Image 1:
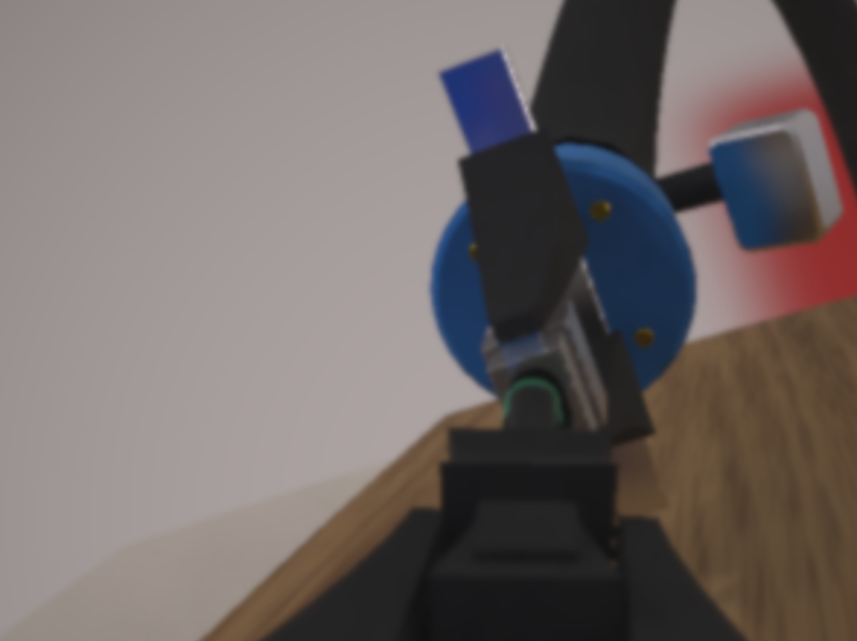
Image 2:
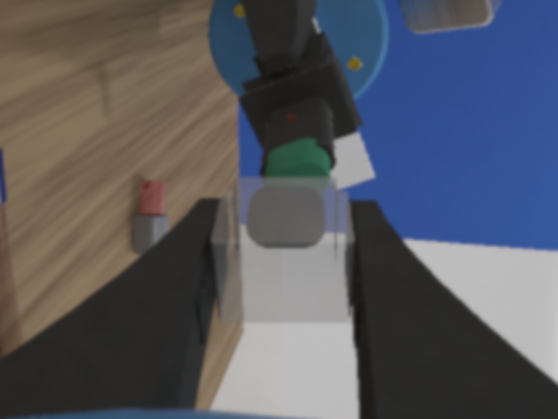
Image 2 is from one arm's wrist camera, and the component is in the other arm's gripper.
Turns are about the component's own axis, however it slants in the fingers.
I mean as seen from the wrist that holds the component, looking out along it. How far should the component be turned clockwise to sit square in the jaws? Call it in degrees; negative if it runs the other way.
0

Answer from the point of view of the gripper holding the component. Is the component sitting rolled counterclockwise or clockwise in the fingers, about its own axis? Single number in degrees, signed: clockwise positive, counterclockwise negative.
0

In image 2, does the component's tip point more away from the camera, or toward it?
Toward
